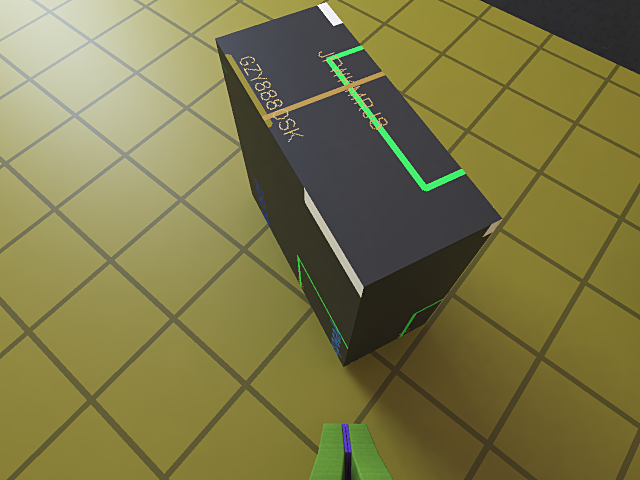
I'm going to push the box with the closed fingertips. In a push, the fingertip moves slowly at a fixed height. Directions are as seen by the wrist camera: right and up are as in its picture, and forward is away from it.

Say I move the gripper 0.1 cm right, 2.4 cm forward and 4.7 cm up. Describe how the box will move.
It slides along with almost no turn.
